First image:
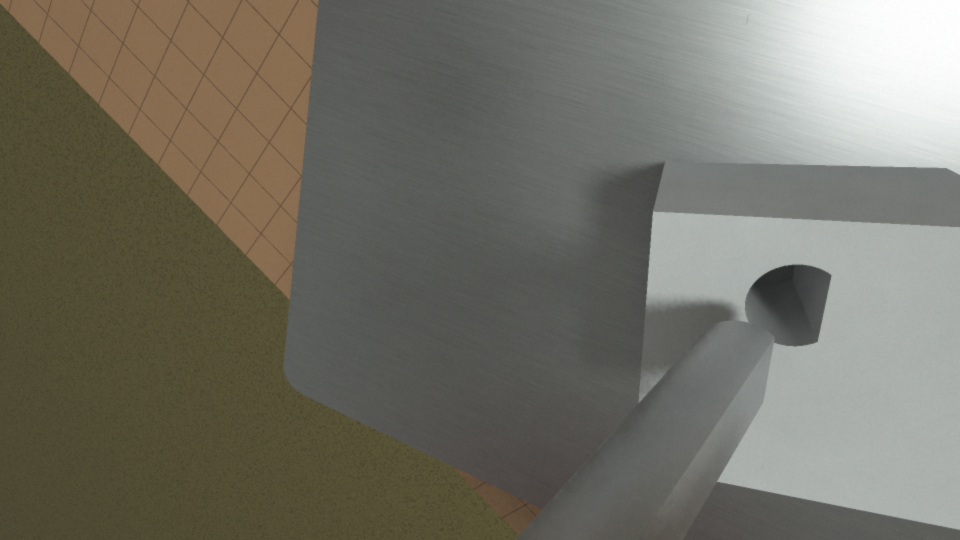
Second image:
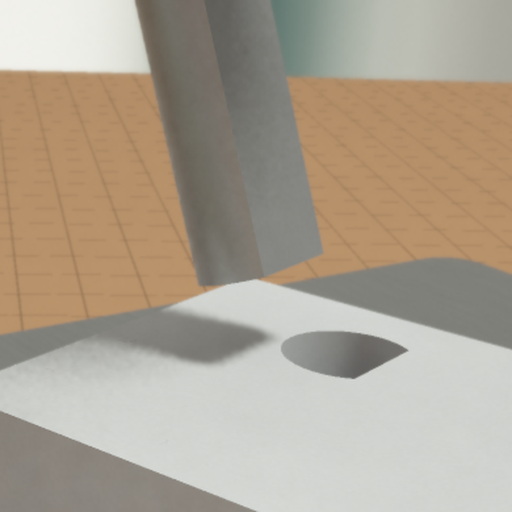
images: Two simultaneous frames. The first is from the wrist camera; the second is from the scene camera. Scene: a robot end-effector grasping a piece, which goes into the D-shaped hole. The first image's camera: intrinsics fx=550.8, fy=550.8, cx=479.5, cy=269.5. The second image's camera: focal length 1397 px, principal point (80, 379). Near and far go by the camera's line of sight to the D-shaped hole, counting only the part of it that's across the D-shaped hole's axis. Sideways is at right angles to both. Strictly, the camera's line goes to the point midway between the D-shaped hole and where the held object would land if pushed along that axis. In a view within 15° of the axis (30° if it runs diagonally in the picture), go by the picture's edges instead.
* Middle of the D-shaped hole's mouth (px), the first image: (794, 306)

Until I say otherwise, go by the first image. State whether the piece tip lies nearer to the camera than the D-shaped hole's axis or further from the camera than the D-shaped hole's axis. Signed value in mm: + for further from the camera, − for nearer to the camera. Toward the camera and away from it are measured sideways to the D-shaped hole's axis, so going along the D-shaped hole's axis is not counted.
+5.5

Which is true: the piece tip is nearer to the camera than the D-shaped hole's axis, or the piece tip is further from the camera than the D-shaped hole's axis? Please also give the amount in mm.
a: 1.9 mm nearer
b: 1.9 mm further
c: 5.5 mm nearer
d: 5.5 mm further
d
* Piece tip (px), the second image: (263, 269)
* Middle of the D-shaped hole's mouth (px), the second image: (348, 354)
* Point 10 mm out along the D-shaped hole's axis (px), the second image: (354, 298)

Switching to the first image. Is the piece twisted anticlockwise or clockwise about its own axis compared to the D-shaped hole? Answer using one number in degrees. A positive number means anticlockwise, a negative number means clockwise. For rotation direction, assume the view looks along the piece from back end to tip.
0
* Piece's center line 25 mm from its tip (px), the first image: (704, 413)
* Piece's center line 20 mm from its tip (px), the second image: (237, 151)
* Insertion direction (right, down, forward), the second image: [-0.04, 0.93, 0.38]
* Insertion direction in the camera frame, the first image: [0.34, -0.36, 0.87]
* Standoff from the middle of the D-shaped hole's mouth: 14.3 mm
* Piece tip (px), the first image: (741, 362)
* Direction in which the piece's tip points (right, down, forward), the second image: [0.23, 0.96, 0.16]
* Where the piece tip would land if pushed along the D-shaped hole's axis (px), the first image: (737, 335)
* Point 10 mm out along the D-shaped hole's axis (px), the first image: (801, 324)
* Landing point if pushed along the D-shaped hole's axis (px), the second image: (255, 350)

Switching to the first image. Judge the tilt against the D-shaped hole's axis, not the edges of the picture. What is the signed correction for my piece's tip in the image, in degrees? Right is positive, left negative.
-19°

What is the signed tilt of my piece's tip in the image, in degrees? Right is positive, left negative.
19°
